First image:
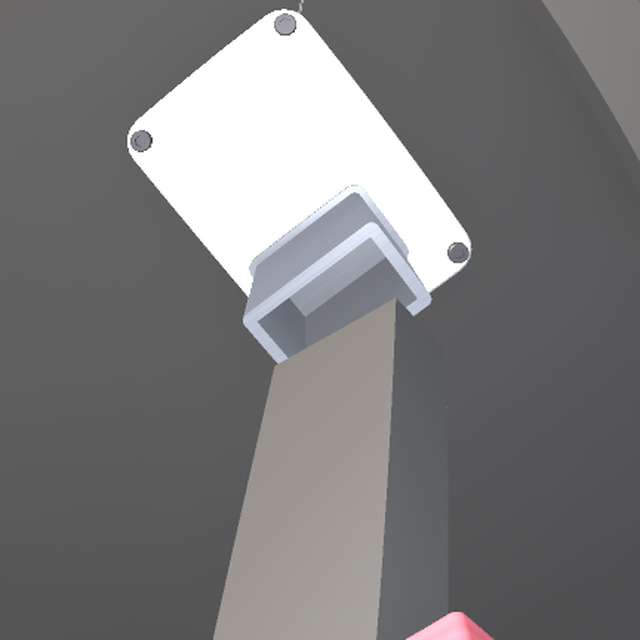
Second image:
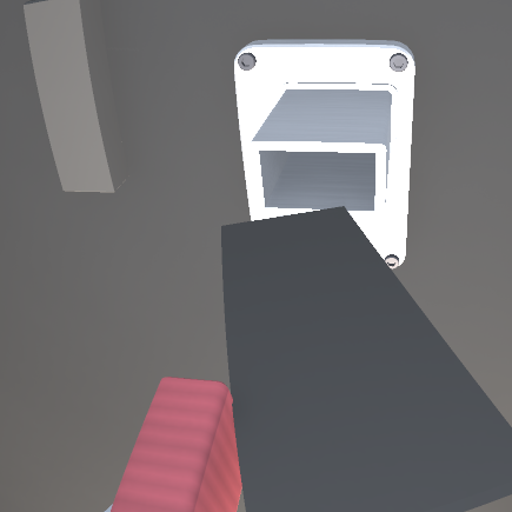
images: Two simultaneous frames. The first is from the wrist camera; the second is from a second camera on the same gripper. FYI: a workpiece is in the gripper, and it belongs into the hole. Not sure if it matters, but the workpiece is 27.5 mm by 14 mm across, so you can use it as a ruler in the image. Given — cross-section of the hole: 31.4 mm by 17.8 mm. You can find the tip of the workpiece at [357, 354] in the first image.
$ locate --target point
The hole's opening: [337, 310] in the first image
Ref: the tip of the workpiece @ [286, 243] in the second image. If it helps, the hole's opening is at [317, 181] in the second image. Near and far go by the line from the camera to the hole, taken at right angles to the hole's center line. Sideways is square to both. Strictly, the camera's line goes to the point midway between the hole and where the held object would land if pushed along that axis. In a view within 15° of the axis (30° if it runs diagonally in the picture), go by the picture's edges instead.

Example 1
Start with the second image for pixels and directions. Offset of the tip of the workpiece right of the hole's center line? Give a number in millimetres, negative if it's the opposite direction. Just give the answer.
-2.4
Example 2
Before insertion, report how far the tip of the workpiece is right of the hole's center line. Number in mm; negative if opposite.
-2.4
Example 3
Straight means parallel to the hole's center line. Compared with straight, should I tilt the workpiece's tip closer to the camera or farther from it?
Closer to the camera.
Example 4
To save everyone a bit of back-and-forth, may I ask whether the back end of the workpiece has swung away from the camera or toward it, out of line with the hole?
Toward
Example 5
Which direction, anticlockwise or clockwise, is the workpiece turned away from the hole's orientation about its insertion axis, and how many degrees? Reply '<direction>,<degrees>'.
anticlockwise,2.6
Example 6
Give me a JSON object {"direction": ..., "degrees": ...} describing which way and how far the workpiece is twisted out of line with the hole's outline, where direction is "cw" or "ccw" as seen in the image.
{"direction": "ccw", "degrees": 2.6}
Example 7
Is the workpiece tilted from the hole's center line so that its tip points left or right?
Left
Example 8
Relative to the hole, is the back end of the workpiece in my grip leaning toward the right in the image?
Yes
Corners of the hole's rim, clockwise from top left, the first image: [256, 321], [370, 236], [417, 298], [306, 378]
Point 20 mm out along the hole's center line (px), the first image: [343, 343]
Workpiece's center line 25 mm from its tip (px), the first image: [345, 468]
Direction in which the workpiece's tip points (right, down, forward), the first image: [0.12, -0.63, 0.77]
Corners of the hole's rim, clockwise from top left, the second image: [258, 150], [375, 153], [375, 211], [265, 207]
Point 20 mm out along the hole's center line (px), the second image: [304, 221]
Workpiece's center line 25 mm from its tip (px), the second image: [304, 295]
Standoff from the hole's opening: 29.3 mm
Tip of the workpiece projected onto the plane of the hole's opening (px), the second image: [308, 181]
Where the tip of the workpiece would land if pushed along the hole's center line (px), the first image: [346, 303]
